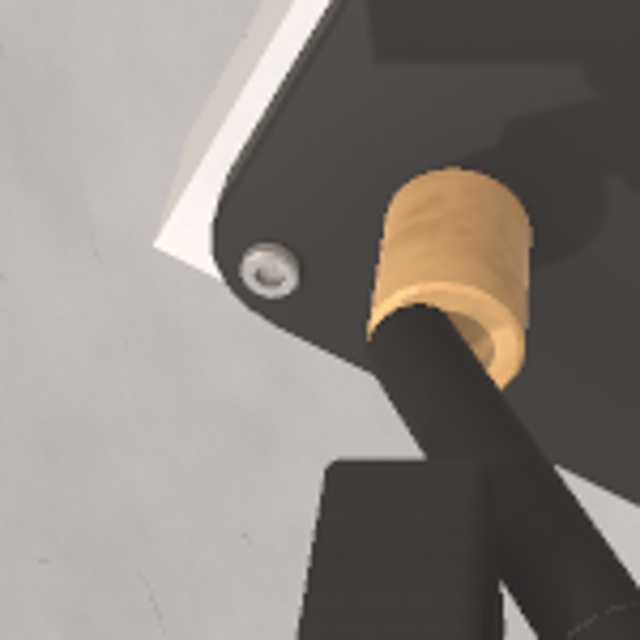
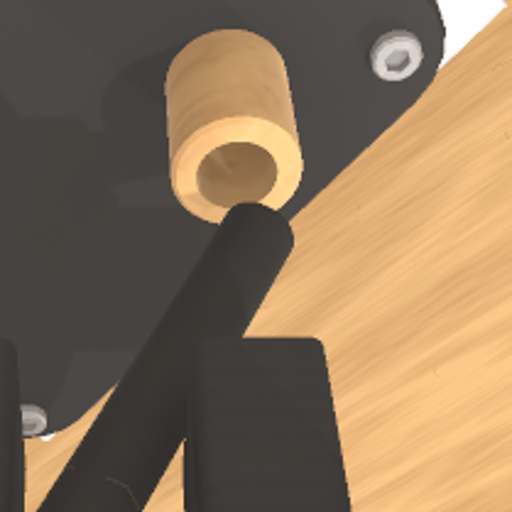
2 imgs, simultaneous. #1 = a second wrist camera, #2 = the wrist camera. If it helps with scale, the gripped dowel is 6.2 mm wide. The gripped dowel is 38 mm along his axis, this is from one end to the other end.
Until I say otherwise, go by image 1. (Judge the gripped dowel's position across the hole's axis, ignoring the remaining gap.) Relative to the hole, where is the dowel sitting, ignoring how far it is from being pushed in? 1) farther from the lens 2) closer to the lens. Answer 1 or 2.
2
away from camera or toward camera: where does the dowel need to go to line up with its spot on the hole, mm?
away from camera, 2.7 mm
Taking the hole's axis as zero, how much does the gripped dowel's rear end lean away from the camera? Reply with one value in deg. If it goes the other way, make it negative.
-8
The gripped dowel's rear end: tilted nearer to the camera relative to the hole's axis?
Yes
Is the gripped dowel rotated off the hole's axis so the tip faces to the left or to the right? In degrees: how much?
25° left
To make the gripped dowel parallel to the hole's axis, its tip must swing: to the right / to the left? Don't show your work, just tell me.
Right
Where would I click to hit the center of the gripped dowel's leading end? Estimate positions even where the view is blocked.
(407, 339)
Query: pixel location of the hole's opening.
(446, 348)
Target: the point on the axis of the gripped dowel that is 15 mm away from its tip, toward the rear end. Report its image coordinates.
(499, 478)
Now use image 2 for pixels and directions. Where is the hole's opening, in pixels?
(236, 175)
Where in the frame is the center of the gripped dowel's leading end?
(261, 228)
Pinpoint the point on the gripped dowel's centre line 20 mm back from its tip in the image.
(159, 397)
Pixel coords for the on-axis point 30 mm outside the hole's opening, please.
(270, 460)
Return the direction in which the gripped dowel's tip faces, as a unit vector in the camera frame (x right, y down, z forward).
[0.45, -0.72, 0.53]
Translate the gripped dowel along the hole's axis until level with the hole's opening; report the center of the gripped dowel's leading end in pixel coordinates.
(258, 207)
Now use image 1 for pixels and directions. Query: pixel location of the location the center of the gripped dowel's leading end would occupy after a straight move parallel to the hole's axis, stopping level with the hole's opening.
(410, 312)
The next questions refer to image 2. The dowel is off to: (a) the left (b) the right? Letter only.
b
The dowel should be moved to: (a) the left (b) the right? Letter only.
a
